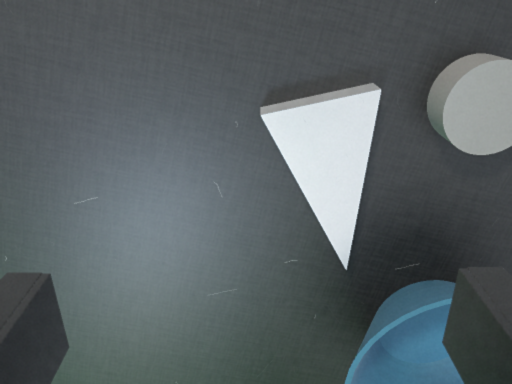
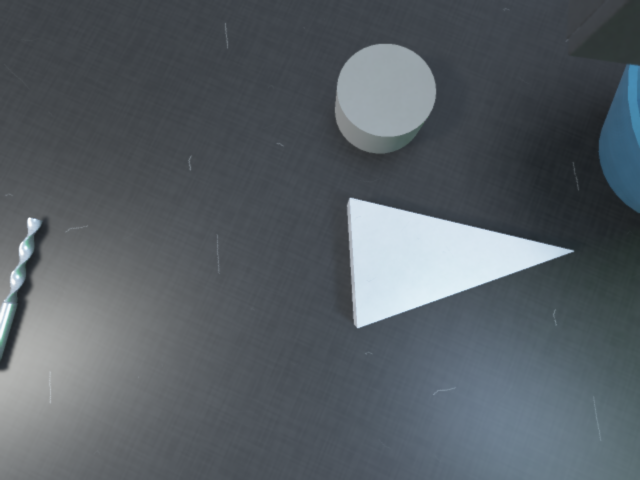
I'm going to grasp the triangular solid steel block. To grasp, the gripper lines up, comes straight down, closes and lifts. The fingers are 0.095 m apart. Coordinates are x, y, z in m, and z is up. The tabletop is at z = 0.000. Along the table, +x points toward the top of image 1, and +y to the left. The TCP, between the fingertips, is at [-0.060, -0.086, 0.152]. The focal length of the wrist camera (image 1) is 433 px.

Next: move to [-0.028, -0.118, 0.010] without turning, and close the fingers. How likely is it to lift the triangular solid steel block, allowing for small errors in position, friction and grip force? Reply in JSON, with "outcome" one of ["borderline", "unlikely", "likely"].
{"outcome": "unlikely"}
